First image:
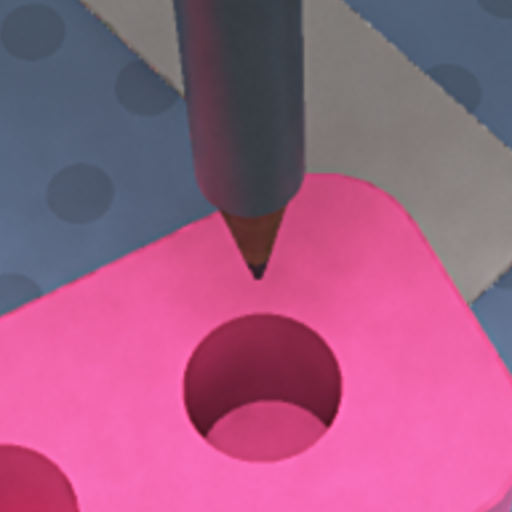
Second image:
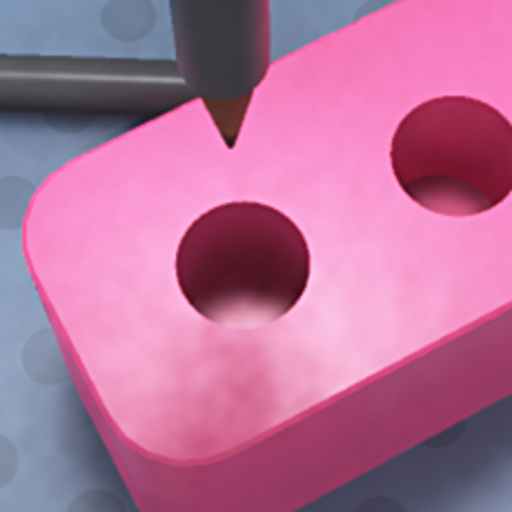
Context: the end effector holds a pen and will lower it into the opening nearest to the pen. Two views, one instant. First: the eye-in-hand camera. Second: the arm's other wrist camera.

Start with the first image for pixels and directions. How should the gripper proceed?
It's lined up and straight, so guide it straight in.

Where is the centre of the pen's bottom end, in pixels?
(258, 276)

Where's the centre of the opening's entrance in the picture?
(262, 387)

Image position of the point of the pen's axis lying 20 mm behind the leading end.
(250, 174)

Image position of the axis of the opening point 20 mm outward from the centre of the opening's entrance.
(256, 312)

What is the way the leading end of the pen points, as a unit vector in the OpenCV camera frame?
[0.00, 0.37, 0.93]

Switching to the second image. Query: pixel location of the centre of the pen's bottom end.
(230, 145)

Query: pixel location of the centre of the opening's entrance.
(243, 263)

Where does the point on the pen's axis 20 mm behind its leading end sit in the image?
(224, 63)

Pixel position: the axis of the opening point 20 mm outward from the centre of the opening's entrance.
(238, 203)

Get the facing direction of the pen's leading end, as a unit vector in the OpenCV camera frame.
[0.00, 0.37, 0.93]

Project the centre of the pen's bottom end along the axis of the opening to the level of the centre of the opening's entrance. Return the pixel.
(238, 250)

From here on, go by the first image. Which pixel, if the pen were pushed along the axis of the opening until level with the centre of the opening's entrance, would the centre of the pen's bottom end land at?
(267, 402)

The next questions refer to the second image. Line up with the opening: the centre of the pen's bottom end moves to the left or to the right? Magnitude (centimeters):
0.05 cm right
